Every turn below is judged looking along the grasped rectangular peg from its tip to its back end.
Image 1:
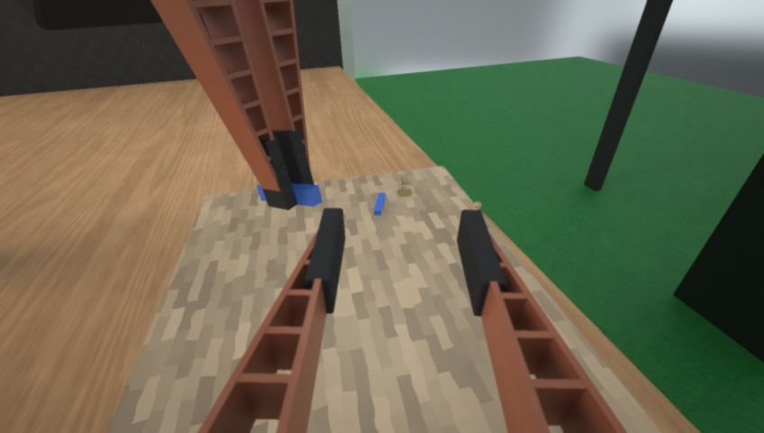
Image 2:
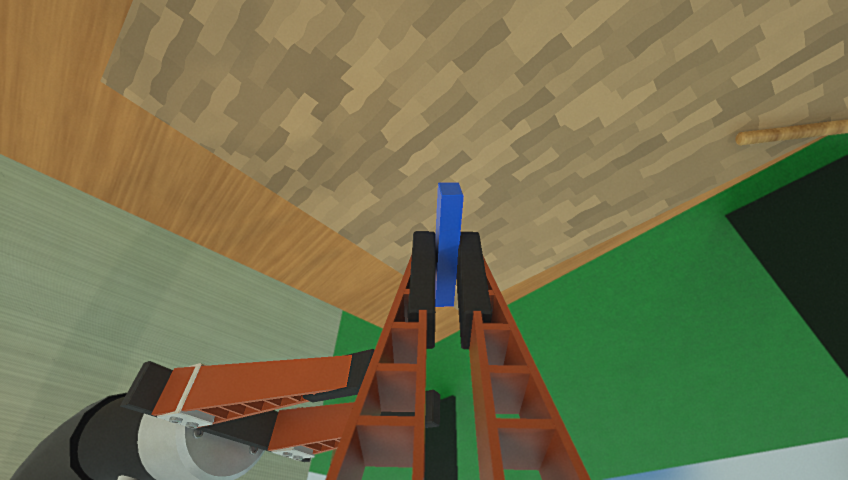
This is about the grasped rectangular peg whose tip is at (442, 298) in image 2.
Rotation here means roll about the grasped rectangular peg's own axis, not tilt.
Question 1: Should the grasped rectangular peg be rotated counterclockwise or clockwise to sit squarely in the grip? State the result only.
counterclockwise
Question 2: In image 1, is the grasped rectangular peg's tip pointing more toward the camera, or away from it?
toward
